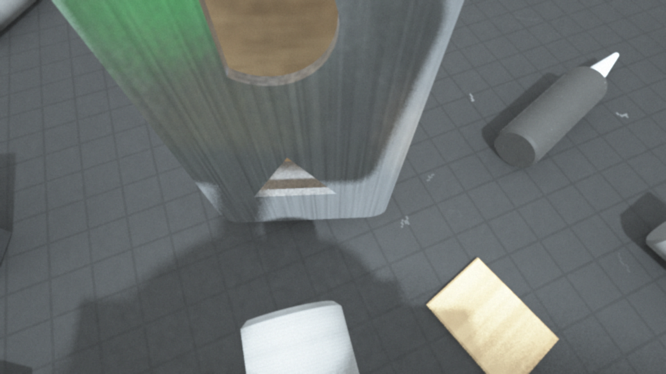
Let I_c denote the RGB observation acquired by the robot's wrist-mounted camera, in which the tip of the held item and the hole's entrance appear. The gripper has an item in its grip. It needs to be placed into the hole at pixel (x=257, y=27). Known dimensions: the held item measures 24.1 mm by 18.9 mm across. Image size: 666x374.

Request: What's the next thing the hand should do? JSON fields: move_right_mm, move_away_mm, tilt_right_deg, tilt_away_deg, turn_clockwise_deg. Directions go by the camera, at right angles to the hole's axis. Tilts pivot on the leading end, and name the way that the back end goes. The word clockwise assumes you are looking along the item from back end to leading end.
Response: {"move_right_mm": -6.7, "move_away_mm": -38.5, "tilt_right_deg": -12, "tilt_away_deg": 1, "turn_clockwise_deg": 1}
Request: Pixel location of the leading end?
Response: [284, 316]
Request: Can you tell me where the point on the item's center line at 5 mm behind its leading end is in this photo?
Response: [289, 341]
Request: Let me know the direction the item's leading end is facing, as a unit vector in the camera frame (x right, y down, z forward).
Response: [-0.26, -0.87, 0.42]
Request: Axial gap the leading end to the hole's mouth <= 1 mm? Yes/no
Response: No
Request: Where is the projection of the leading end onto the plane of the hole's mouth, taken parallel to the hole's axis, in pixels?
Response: [287, 158]
